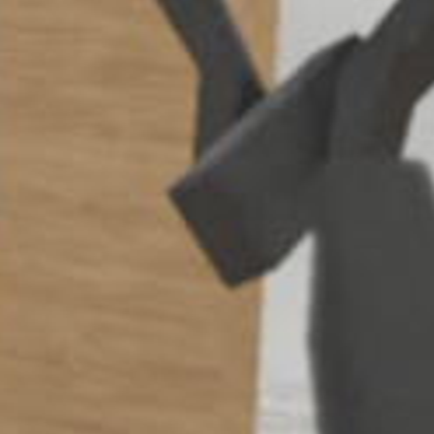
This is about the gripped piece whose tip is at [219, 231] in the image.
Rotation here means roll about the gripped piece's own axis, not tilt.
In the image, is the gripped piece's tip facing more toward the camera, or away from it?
toward

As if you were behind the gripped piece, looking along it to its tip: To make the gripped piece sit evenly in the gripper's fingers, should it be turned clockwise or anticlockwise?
anticlockwise

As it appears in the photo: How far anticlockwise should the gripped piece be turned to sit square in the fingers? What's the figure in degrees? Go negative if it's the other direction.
-26

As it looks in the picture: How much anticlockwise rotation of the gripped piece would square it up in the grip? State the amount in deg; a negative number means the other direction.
-26
